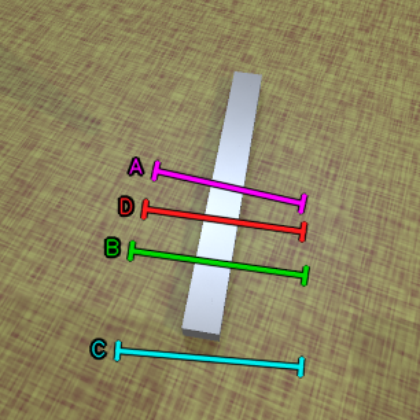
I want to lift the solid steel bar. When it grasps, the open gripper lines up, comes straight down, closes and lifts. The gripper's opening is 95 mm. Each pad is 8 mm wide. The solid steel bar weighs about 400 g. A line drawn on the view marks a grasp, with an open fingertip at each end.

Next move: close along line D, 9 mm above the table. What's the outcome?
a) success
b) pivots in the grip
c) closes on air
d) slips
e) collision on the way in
a
